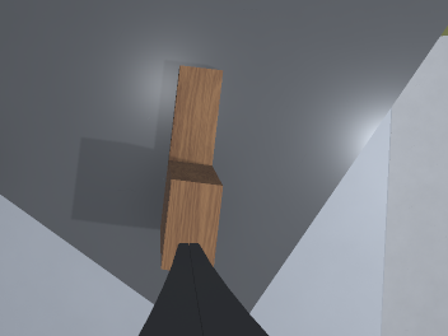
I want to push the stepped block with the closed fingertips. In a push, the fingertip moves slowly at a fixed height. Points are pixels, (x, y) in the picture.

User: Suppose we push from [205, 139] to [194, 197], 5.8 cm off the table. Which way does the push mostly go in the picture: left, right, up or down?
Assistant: down

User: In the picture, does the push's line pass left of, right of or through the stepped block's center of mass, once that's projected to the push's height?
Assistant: Through it

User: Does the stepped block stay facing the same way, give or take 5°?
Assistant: Yes.
